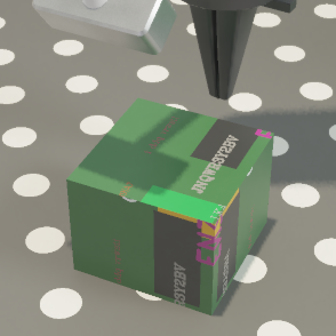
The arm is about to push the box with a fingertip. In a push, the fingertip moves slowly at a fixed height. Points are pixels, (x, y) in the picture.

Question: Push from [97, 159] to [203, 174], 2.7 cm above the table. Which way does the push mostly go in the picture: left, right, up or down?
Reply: right

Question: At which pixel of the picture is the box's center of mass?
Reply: [173, 201]

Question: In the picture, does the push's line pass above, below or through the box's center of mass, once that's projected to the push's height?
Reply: Above it

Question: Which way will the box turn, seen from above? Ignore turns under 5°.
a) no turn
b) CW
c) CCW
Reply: b
